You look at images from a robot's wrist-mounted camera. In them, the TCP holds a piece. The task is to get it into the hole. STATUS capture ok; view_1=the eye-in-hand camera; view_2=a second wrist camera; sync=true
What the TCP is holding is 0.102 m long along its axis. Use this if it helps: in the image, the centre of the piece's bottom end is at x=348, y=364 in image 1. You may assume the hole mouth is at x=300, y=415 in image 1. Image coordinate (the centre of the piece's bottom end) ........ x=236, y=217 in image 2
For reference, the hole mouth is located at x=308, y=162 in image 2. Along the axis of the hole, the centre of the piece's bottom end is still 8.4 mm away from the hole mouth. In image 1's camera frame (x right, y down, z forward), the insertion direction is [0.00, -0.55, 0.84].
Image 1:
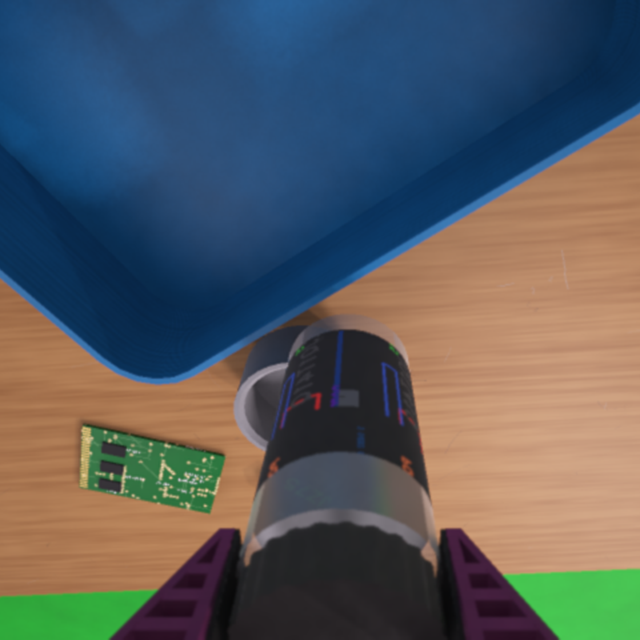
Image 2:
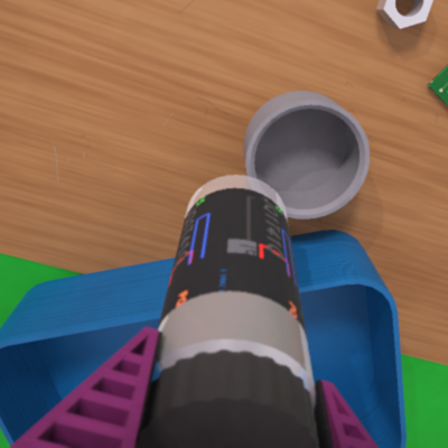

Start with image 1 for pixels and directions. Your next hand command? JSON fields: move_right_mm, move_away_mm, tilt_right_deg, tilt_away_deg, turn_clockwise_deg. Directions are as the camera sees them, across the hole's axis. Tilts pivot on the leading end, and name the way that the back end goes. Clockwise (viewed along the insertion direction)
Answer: {"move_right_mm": -16.8, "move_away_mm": 34.5, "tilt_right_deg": 1, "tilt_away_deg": 6, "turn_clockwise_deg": 0}
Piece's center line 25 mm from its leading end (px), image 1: x=347, y=405
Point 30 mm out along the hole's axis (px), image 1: x=292, y=472
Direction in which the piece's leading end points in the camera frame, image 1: [0.00, -0.45, 0.89]
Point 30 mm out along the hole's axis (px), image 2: x=322, y=187
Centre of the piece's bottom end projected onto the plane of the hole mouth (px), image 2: x=236, y=209
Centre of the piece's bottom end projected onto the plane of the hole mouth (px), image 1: x=349, y=351

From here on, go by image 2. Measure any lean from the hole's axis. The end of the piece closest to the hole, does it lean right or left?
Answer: It leans right.

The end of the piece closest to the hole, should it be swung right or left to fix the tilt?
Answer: It should be swung left.
